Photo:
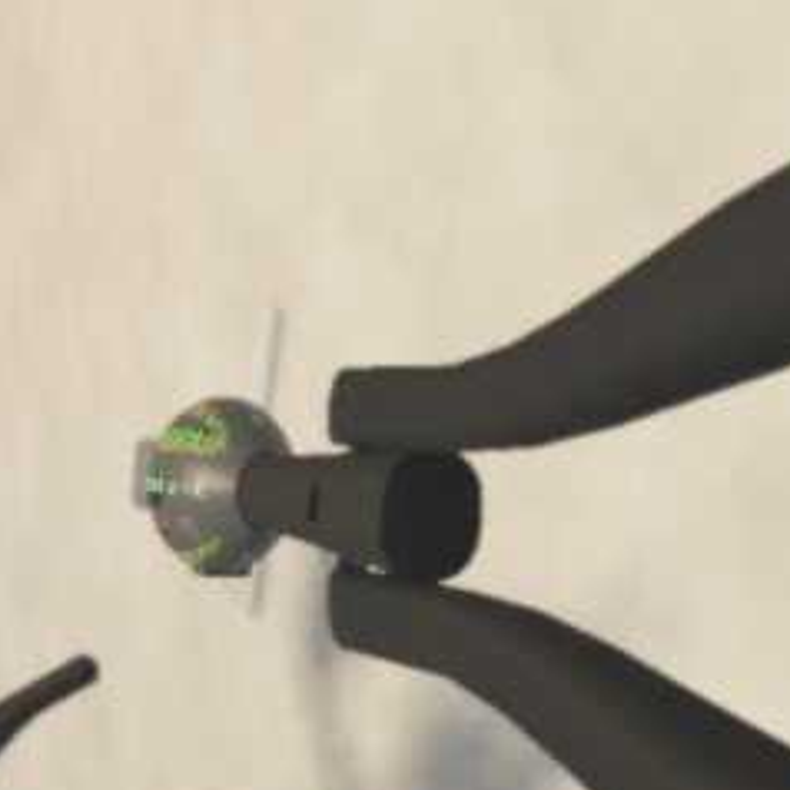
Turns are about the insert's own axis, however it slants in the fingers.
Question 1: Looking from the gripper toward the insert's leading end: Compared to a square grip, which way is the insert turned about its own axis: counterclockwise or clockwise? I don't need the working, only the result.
Clockwise
